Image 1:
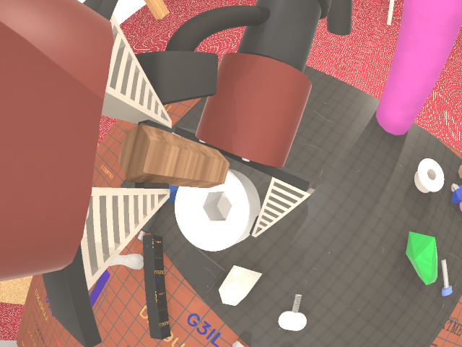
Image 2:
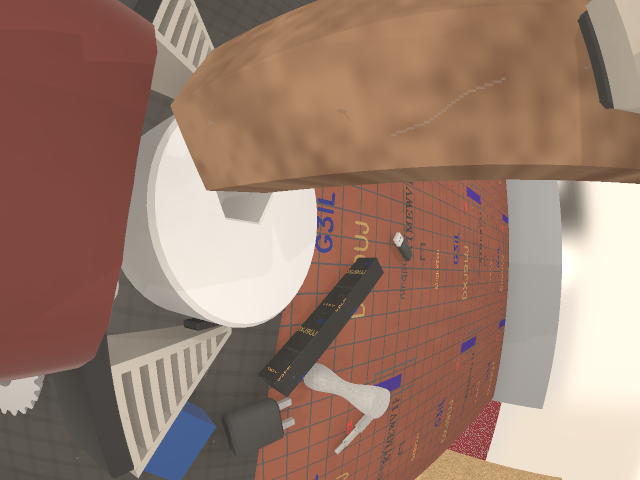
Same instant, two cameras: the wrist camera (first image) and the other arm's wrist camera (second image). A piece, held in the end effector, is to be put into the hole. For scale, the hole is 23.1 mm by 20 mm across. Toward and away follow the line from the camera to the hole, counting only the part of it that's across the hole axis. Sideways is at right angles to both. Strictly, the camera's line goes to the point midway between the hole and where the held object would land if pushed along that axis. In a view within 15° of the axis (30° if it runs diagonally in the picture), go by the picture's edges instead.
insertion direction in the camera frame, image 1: [0.43, 0.10, 0.90]
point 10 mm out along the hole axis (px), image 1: (208, 207)
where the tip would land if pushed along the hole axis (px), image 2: (160, 157)
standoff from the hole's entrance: 21.4 mm

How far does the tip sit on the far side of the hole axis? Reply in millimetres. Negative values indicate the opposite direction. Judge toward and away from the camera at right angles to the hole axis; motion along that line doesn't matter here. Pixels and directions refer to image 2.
-22.1

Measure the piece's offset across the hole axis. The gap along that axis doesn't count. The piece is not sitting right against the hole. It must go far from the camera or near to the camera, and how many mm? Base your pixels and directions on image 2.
Far from the camera, by 22.1 mm.

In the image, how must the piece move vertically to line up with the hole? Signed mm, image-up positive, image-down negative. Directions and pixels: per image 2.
-10.5 mm

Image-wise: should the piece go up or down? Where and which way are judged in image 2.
Down
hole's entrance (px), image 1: (216, 206)
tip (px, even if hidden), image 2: (235, 124)
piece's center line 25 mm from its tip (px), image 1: (185, 163)
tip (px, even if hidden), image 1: (213, 169)
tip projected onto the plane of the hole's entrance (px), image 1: (229, 173)
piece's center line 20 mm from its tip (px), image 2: (371, 89)
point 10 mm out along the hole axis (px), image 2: (277, 173)

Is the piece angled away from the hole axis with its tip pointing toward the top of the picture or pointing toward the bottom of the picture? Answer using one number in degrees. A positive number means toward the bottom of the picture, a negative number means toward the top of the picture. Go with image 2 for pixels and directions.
-2.5

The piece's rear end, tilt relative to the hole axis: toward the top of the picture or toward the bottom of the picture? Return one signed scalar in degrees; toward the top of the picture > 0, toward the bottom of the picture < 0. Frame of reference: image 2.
-2.5
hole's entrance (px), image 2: (246, 180)

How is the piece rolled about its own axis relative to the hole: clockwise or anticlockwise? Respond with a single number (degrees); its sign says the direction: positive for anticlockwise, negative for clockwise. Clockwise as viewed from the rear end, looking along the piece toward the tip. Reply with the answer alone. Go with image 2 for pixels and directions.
9.1

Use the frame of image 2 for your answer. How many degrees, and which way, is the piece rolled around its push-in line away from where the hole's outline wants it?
9.1° counterclockwise.

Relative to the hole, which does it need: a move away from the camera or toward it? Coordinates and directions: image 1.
away

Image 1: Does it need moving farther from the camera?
Yes.
